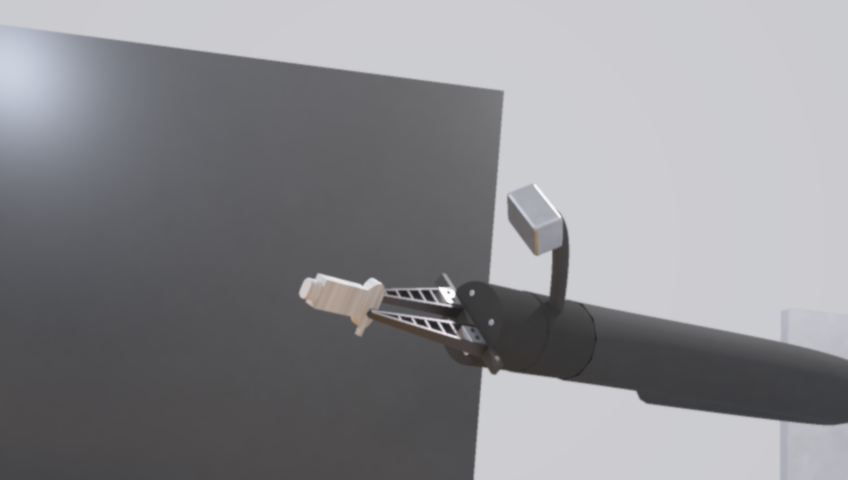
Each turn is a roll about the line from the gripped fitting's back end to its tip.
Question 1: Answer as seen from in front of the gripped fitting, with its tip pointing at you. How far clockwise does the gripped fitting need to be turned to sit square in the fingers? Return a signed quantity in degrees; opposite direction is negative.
22

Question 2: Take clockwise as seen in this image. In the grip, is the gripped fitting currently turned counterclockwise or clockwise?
Counterclockwise
